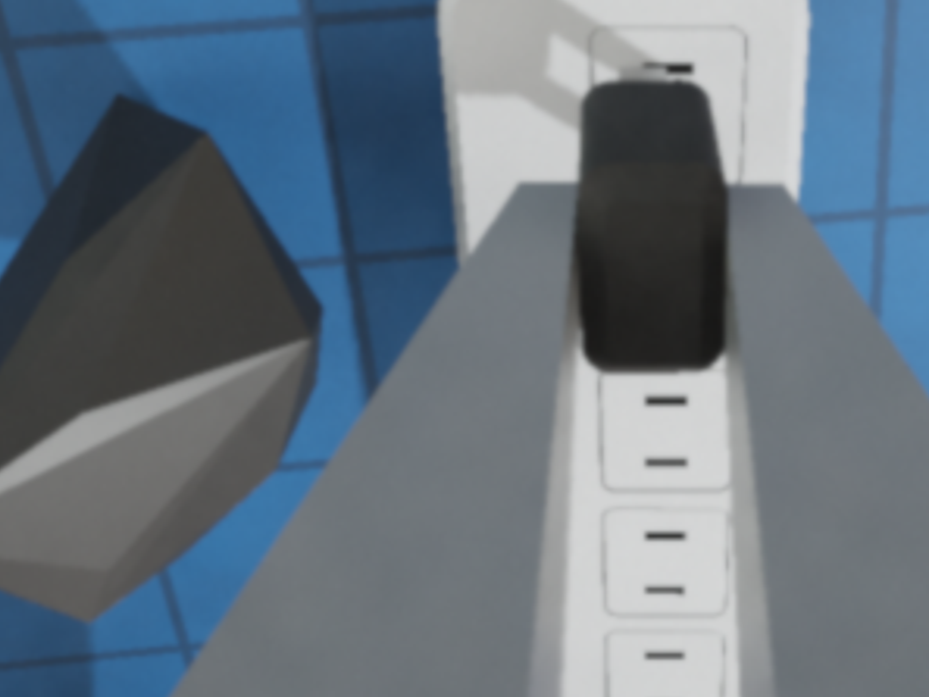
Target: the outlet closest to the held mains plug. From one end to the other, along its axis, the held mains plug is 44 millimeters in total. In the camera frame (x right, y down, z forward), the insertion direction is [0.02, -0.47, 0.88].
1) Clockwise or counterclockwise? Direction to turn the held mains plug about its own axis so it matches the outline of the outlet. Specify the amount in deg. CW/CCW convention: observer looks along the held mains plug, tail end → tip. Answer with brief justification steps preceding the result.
Across its tip, its midline runs from (618, 115) to (665, 115)
Matched to the outlet, that would run from (618, 115) to (665, 115)
So it's rolled about 0°
=> 0°
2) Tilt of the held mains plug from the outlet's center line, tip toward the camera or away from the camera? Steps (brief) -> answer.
Tip at (642, 115)
30 mm back along its center line: (649, 222)
If it were straight, that would be at (641, 251)
The difference has a component of 27.4 px toward the camera
At about 7.22 px/mm, that's 27.4 / 7.22 = 3.8 mm
Its tail end leans asin(3.8 / 30) = 7° that way, so its tip points away from the camera
=> Away
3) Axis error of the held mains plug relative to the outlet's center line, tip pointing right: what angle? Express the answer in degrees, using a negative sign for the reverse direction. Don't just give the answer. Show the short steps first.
Tip at (642, 115)
30 mm back along its center line: (649, 222)
If it were straight, that would be at (641, 251)
The difference has a component of 8.8 px right
At about 8.84 px/mm, that's 8.8 / 8.84 = 1.0 mm
Its tail end leans asin(1.0 / 30) = 2° that way, so its tip points left
=> -2
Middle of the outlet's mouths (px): (667, 110)
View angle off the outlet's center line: 31°
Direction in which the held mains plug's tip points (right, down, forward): [-0.02, -0.35, 0.94]
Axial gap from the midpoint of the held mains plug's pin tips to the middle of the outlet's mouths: 1.1 mm
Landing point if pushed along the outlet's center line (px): (642, 111)
